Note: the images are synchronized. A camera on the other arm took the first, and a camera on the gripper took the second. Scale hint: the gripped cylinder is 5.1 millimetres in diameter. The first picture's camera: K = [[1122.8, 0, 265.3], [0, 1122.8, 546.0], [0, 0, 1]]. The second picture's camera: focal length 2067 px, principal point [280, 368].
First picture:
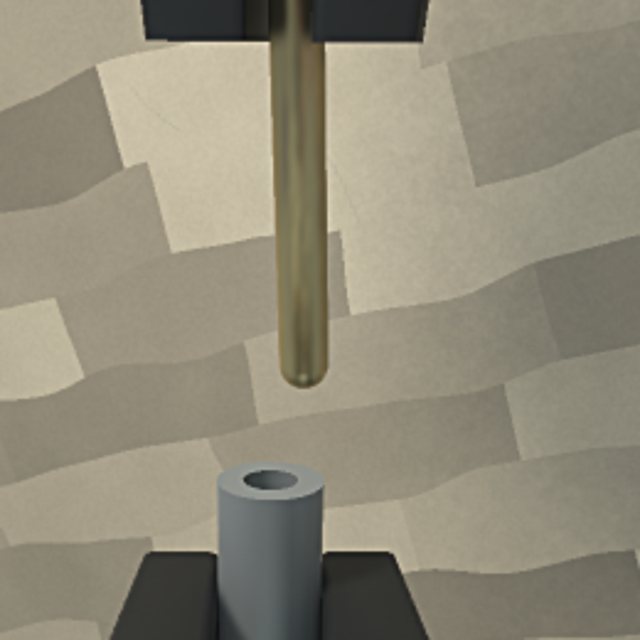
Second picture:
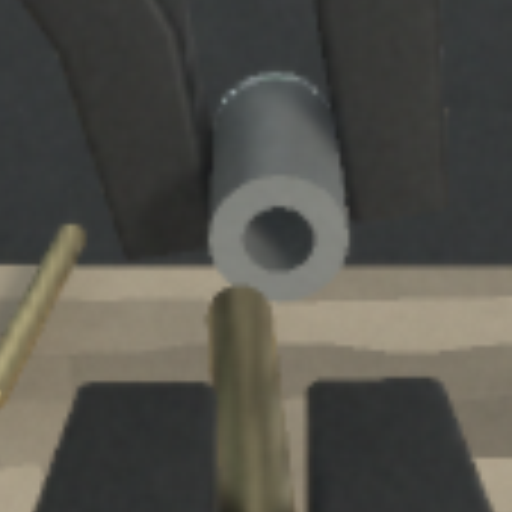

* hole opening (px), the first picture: [270, 479]
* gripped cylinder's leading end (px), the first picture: [304, 387]
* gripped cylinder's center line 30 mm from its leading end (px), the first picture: [297, 75]
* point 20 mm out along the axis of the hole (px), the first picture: [272, 292]
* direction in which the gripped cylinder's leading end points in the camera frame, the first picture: [0.03, 0.90, 0.44]
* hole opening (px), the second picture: [278, 239]
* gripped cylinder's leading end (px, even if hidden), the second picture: [238, 304]
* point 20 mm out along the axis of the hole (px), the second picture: [282, 349]
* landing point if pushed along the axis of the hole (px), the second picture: [239, 251]
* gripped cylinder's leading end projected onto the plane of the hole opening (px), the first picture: [302, 478]
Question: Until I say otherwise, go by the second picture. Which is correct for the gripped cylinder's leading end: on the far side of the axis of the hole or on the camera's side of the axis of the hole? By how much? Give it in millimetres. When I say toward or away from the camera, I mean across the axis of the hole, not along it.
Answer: far side, 1.1 mm
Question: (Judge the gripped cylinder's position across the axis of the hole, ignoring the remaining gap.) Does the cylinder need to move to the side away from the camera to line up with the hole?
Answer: No
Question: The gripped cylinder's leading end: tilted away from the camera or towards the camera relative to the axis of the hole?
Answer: away
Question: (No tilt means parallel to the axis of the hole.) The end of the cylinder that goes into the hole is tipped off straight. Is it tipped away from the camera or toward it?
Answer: away
